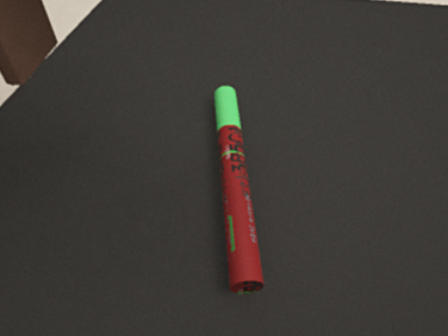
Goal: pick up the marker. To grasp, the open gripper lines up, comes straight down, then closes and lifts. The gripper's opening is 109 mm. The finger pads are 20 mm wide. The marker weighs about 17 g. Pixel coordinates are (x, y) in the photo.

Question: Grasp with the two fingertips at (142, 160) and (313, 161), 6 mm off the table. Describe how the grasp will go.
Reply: It's held firmly, and lifts cleanly.
